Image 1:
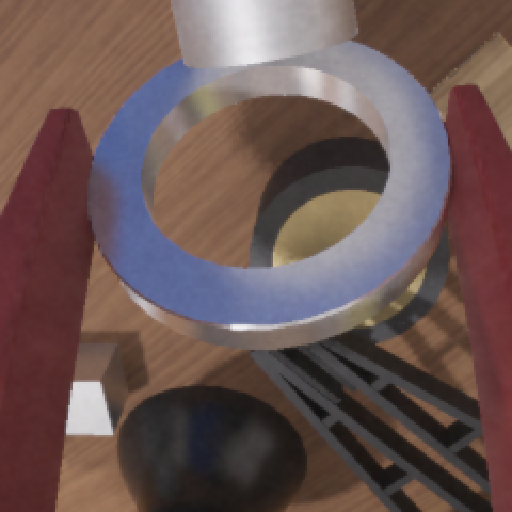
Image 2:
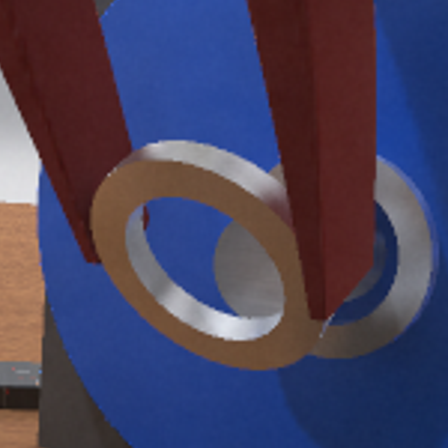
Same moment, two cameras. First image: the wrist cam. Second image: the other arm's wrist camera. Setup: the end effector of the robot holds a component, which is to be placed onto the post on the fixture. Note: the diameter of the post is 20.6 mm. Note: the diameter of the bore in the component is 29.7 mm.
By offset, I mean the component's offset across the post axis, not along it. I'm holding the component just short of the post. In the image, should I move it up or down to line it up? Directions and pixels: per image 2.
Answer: down
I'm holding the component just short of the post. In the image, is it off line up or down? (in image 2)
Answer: up
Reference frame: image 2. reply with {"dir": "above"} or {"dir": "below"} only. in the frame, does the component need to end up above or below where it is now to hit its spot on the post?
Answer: {"dir": "below"}
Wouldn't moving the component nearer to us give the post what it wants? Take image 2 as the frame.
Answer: Yes
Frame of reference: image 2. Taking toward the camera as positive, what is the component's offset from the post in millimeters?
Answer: -1.7 mm
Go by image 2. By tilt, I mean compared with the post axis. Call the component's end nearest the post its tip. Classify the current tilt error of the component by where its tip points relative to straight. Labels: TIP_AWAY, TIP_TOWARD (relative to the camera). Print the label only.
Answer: TIP_TOWARD
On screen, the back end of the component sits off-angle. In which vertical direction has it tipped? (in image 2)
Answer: Down
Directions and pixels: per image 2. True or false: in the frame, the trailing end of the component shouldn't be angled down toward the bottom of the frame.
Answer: True
